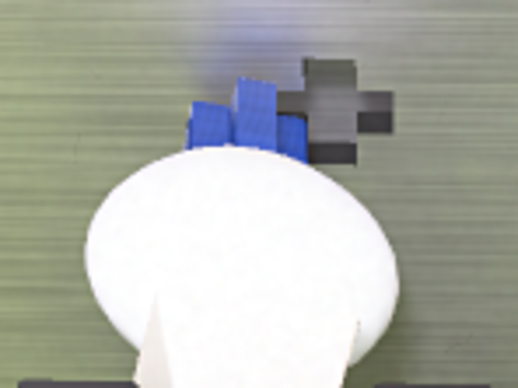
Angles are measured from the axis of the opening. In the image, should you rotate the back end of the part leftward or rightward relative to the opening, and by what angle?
Leftward, 4°
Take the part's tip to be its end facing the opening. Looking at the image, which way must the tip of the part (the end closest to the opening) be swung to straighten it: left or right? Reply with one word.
right
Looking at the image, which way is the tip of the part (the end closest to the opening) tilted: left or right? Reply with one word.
left
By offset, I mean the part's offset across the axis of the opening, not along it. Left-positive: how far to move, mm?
-7.3 mm
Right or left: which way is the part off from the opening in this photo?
It's off to the left.
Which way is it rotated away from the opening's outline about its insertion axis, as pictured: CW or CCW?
CW
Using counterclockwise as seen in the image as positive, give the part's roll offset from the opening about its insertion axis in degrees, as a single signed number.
-14
